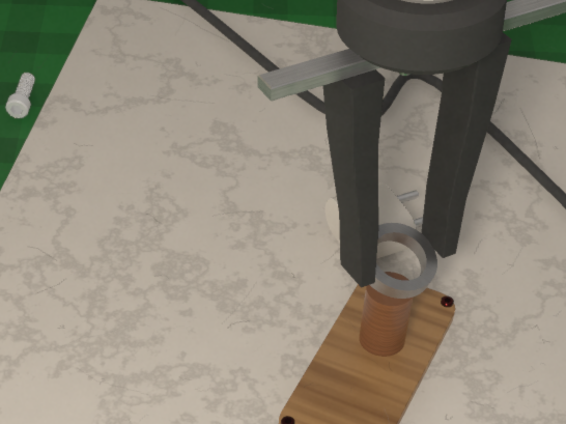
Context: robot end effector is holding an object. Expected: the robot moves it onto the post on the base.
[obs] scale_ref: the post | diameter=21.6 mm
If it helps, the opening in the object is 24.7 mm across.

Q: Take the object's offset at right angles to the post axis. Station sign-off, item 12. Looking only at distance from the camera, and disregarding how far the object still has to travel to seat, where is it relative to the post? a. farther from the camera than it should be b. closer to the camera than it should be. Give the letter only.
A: a
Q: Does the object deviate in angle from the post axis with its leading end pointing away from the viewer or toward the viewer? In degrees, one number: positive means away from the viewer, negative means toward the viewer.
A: 11
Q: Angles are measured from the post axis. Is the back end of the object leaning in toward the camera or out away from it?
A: toward
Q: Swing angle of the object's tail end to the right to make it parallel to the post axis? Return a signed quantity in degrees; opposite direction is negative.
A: -14
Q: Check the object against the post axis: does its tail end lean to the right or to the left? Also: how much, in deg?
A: Right, 14°
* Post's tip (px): (390, 288)
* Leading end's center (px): (394, 264)
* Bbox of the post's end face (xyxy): [366, 271, 414, 305]
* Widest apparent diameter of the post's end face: 48 px
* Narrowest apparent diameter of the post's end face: 34 px
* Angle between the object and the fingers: 23°
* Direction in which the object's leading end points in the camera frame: [-0.23, 0.47, 0.85]
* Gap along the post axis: 13.1 mm
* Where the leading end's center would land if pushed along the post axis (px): (391, 285)
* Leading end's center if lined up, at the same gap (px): (393, 268)
